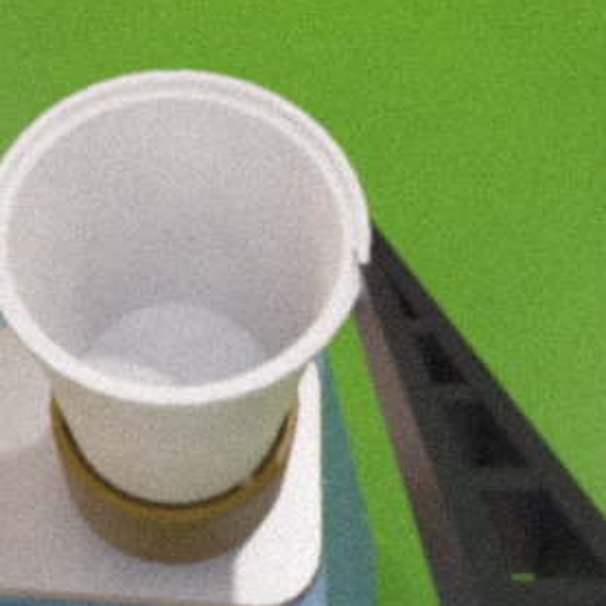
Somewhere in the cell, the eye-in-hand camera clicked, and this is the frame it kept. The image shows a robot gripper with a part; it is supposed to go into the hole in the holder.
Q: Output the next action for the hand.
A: It's lined up and straight, so guide it straight in.
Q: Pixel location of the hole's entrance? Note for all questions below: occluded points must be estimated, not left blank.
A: (174, 396)
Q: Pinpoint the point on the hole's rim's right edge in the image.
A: (289, 396)
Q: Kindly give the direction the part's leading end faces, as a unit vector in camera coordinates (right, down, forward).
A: [0.00, 0.56, 0.83]
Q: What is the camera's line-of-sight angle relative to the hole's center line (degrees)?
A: 23
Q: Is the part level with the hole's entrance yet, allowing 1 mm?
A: yes
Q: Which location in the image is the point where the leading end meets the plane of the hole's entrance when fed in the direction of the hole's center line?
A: (174, 396)
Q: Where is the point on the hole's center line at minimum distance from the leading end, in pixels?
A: (174, 396)
